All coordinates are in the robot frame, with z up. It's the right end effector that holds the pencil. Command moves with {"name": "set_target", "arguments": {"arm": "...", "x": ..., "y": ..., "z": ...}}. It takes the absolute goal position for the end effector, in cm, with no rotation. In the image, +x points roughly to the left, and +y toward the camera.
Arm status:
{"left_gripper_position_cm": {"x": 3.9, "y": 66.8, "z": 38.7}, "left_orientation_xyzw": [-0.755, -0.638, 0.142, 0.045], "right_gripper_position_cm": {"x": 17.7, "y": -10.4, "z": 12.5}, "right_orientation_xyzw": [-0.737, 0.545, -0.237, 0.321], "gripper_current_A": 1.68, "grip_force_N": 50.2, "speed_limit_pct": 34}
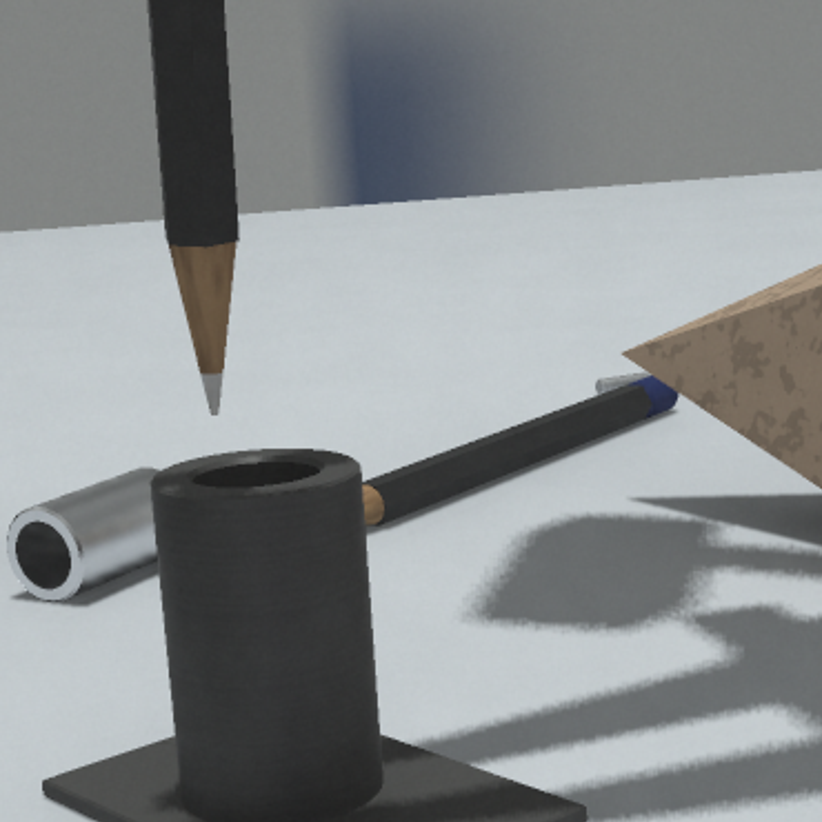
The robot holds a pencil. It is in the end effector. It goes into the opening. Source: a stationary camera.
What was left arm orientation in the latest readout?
[-0.755, -0.638, 0.142, 0.045]
